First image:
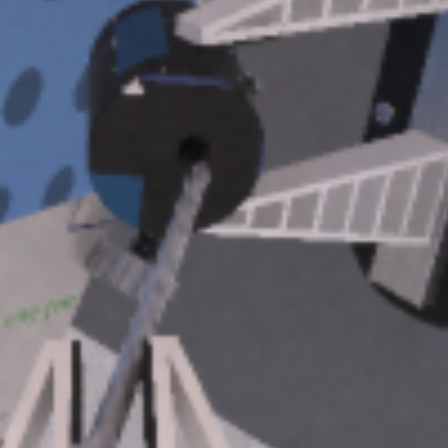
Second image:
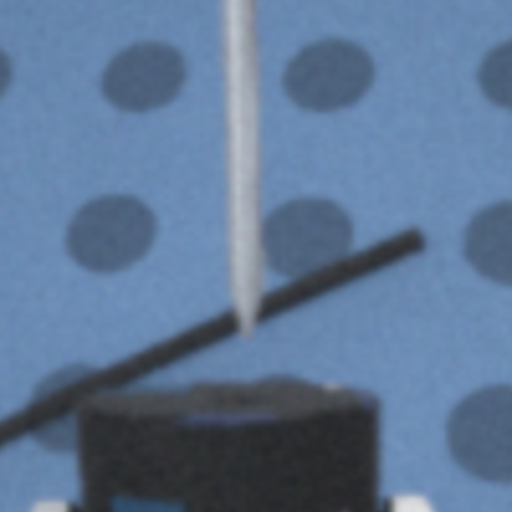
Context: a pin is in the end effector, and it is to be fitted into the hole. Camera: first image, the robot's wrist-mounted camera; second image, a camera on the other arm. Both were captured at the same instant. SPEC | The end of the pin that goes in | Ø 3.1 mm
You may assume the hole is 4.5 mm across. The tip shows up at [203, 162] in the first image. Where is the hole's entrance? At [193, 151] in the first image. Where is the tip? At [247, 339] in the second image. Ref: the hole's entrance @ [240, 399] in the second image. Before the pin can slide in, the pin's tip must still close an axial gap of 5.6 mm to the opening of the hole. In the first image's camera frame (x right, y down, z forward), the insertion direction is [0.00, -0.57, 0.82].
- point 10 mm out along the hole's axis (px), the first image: [198, 177]
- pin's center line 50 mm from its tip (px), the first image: [144, 326]
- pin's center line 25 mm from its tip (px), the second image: [241, 69]
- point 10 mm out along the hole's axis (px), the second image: [239, 291]
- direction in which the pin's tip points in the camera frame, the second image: [0.02, 1.00, -0.02]
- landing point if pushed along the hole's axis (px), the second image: [248, 400]
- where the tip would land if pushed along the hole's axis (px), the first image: [200, 148]

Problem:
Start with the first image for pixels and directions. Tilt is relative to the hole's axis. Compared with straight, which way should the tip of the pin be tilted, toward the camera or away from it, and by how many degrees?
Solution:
Toward the camera, 4°

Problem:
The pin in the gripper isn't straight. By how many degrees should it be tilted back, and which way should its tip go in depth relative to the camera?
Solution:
4°, tip toward the camera

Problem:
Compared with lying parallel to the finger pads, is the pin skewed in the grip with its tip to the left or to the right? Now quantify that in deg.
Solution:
right, 13 deg

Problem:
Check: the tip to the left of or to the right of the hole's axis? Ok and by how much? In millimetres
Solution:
right, 1 mm

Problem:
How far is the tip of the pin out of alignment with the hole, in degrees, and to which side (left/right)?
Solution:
13 degrees, right

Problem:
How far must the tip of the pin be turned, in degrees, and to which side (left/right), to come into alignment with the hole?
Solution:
13 degrees, left

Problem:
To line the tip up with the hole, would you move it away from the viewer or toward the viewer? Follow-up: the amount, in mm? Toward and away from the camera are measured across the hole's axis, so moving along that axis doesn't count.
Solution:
0 mm
